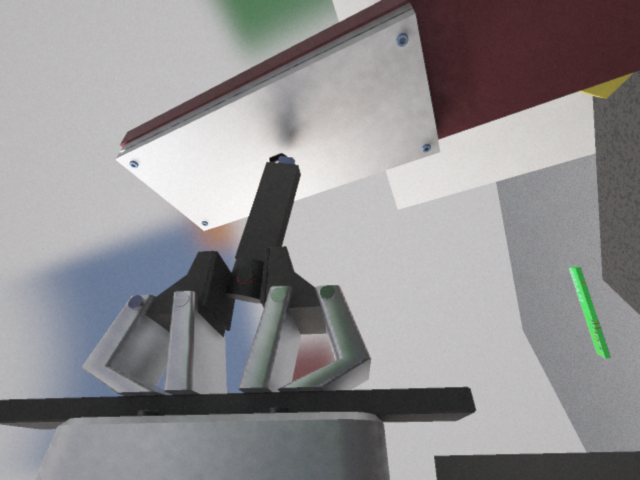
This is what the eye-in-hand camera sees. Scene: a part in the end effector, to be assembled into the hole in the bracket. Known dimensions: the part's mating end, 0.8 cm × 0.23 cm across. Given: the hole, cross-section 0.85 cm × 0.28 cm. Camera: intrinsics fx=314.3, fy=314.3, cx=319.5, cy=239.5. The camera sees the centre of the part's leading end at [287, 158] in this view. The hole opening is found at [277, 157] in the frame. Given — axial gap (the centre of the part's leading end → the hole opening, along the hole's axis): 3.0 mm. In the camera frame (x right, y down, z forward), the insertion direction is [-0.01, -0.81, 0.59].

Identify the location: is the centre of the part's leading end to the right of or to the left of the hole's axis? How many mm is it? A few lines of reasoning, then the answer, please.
Tip at [287, 158], hole at [277, 157]
Gap along the axis ≈ 3.0 mm
Pushed straight in, it lands at [287, 153]
Its miss has a component of 9.7 px right
Scale that way ≈ 2.2 px/mm
Offset = 9.7 / 2.2 = 4.4 mm
Answer: right, 4.4 mm

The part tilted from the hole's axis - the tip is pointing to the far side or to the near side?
near side

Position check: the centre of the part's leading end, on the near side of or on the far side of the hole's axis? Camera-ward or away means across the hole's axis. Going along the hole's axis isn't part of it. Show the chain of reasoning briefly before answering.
Tip at [287, 158], hole at [277, 157]
Gap along the axis ≈ 3.0 mm
Pushed straight in, it lands at [287, 153]
Its miss has a component of 5.3 px to the near side
Scale that way ≈ 1.74 px/mm
Offset = 5.3 / 1.74 = 3.0 mm
Answer: near side

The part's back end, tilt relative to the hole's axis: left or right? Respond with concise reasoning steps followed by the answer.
Tip at [287, 158]
50 mm back along its center line: [256, 260]
If it were straight, that would be at [279, 250]
The difference has a component of 22.3 px left
At about 2.72 px/mm, that's 22.3 / 2.72 = 8.2 mm
Its back end leans asin(8.2 / 50) = 9° that way, so its tip points right
Answer: left

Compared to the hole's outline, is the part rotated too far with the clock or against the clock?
with
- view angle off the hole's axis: 40°
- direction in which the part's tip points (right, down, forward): [0.20, -0.90, 0.39]
